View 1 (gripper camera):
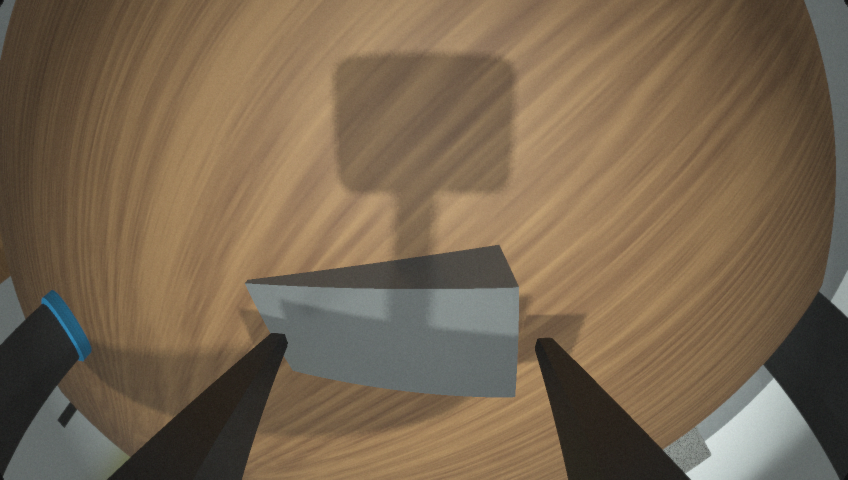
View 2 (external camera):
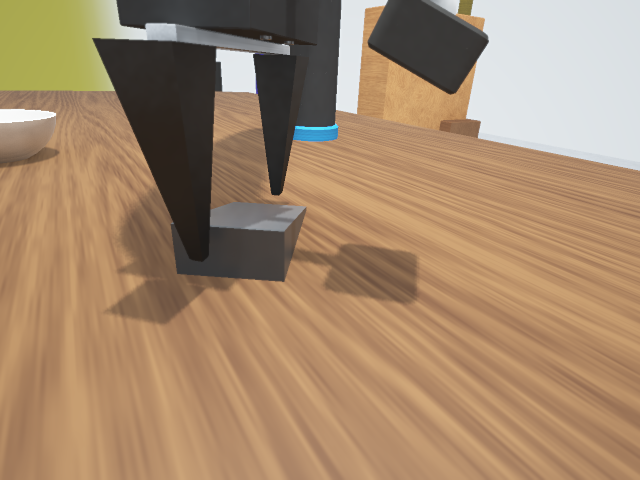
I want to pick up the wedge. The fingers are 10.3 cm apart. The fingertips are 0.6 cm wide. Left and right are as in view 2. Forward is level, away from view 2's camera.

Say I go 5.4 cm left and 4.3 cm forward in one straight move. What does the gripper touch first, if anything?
The wedge
